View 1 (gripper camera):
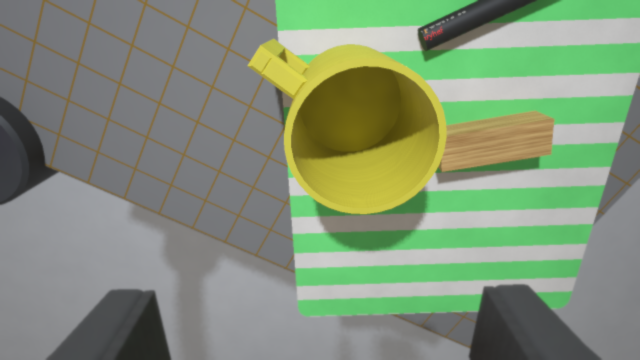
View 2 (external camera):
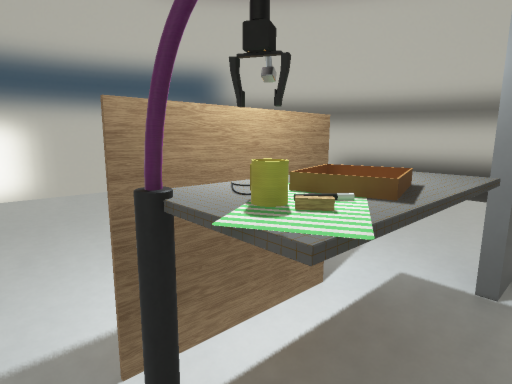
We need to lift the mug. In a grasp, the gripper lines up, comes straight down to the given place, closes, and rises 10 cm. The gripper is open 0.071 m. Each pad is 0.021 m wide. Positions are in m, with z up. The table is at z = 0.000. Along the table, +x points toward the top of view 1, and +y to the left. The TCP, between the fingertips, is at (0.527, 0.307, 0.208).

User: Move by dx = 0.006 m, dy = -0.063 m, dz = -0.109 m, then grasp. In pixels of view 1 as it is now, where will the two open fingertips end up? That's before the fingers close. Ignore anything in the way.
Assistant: (374, 146) and (518, 145)

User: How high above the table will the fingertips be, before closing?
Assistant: 0.099 m

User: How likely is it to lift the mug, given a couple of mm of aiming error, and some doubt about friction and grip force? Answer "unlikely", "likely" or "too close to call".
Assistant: unlikely

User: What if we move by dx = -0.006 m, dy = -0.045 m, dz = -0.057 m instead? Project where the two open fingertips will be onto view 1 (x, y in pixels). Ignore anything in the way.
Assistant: (343, 220) and (530, 218)

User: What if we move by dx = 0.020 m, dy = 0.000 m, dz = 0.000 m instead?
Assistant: (147, 252) and (491, 248)

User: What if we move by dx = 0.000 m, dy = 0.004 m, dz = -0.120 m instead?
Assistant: (242, 151) and (377, 149)
